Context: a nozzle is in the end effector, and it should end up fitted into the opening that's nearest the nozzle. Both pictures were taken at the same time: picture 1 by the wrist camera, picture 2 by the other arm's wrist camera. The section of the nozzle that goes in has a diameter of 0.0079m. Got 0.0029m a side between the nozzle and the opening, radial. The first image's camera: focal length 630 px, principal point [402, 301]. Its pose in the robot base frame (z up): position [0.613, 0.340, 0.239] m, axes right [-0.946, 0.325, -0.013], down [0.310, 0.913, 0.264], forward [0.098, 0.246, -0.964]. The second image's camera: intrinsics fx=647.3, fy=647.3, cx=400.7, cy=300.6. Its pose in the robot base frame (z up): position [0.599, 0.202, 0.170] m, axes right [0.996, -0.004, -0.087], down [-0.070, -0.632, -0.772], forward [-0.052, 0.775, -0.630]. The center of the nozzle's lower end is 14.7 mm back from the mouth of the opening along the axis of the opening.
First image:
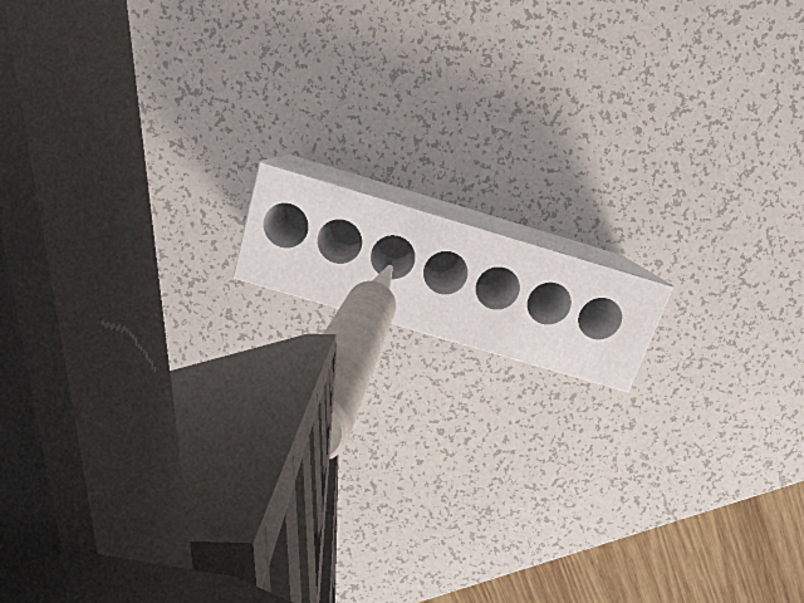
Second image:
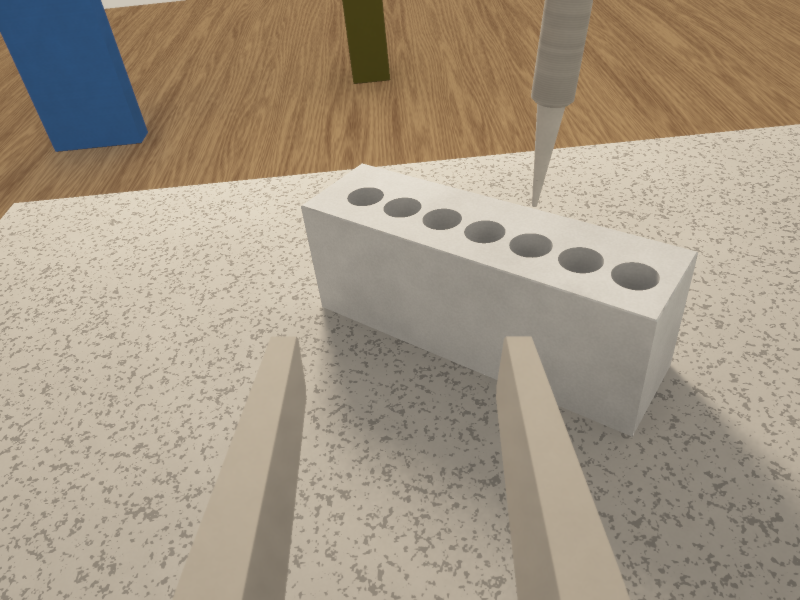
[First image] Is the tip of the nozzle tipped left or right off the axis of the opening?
Right
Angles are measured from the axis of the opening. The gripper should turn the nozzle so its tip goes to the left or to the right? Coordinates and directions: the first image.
So the tip goes to the left.
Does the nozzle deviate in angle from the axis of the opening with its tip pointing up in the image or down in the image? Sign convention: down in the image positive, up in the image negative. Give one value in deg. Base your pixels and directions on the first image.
-3
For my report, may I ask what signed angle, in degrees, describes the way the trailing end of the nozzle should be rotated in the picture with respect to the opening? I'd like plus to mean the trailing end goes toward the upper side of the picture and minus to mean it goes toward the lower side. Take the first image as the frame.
+3°
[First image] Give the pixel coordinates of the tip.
[389, 267]
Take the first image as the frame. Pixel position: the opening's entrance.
[392, 257]
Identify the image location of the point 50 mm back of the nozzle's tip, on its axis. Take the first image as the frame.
[359, 328]
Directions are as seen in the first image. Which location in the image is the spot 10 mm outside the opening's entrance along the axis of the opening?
[392, 264]
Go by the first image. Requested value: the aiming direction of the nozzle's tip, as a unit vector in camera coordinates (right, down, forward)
[0.11, -0.31, 0.95]
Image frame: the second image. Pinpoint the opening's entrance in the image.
[530, 245]
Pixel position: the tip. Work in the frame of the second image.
[534, 205]
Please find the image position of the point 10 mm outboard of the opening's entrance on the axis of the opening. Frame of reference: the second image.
[532, 218]
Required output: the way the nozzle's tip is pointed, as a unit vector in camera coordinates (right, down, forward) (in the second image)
[-0.02, 0.78, 0.62]
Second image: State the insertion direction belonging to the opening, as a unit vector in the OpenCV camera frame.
[0.09, 0.77, 0.63]
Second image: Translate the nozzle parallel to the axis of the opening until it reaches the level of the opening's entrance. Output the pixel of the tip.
[532, 245]
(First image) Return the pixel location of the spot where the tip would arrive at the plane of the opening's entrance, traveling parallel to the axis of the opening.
[391, 257]
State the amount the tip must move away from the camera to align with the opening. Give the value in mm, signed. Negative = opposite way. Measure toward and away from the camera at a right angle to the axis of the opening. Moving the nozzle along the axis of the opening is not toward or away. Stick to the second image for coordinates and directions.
0
